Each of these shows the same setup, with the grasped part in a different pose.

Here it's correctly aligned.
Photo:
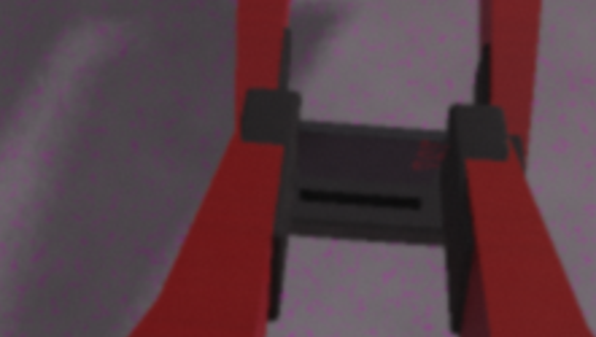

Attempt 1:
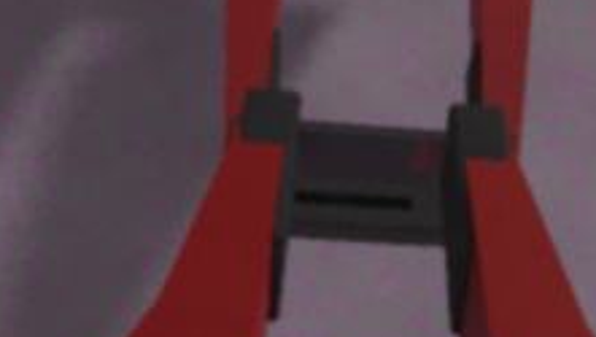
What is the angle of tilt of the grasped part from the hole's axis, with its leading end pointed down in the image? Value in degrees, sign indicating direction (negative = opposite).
0
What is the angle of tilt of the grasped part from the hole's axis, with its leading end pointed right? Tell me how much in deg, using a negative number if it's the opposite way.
0
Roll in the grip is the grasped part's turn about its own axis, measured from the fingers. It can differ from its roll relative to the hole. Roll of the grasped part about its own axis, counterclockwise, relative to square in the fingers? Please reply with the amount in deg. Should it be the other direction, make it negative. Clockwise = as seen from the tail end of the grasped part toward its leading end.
0
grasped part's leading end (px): [365, 175]
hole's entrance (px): [351, 200]
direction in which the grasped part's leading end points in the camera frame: [-0.04, 0.43, 0.90]

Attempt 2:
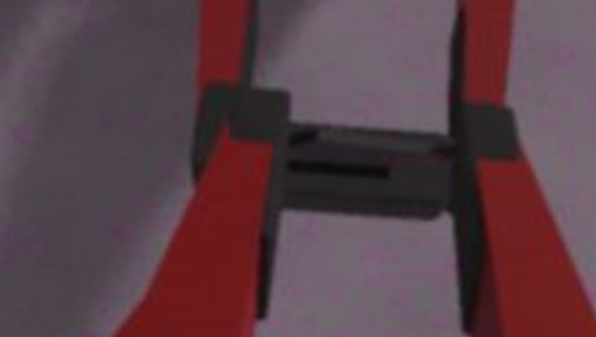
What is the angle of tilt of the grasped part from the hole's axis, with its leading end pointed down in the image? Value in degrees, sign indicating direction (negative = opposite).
-10
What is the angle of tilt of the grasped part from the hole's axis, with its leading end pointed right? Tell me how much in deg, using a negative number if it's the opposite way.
-17
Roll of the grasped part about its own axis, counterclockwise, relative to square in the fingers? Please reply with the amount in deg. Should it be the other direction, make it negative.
-1
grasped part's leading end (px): [327, 153]
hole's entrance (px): [326, 168]
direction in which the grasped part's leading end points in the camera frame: [-0.33, 0.24, 0.91]

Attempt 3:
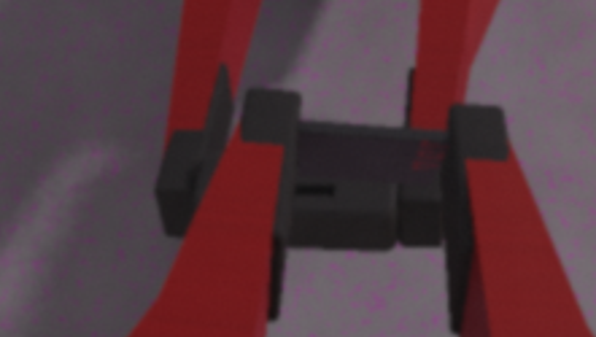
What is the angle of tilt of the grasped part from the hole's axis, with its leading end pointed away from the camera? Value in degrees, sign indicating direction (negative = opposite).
18
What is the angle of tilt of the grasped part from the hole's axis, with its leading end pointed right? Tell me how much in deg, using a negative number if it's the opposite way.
-3
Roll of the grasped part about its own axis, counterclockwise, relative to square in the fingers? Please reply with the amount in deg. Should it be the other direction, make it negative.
0
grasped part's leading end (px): [365, 175]
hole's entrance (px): [275, 188]
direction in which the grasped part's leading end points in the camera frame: [-0.04, 0.43, 0.90]

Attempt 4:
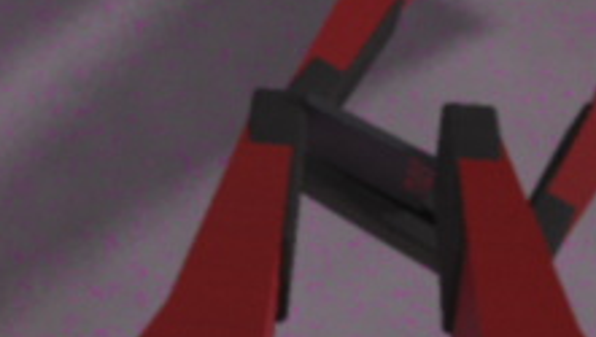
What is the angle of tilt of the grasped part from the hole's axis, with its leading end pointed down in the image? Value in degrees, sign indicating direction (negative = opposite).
0
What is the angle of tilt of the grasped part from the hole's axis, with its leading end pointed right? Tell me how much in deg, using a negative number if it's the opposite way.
0
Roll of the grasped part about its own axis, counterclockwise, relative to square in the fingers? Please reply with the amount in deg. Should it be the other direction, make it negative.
-24
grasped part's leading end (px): [363, 175]
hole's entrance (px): [383, 189]
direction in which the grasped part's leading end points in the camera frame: [-0.04, 0.43, 0.90]

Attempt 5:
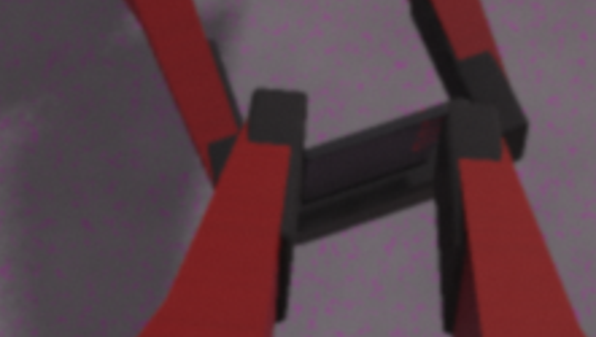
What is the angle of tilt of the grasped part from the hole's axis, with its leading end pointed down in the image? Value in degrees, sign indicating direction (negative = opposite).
0
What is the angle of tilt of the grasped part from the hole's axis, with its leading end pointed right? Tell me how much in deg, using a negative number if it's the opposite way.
-1
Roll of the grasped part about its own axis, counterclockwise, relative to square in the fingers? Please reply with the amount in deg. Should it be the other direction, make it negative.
24
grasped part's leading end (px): [364, 175]
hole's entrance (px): [363, 177]
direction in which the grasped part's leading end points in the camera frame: [-0.05, 0.43, 0.90]
